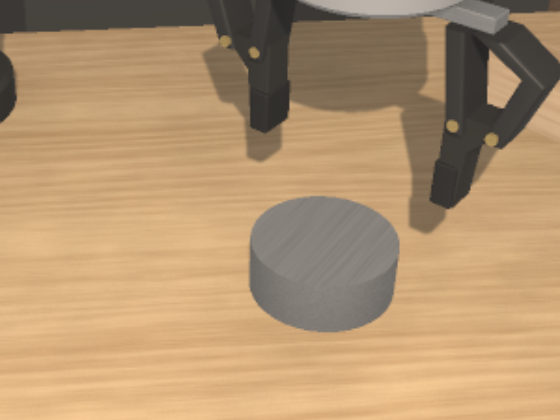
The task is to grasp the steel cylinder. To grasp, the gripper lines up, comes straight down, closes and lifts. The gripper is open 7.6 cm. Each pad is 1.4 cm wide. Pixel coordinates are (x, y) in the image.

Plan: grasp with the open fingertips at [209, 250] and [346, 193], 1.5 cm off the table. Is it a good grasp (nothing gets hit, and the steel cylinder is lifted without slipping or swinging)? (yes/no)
no
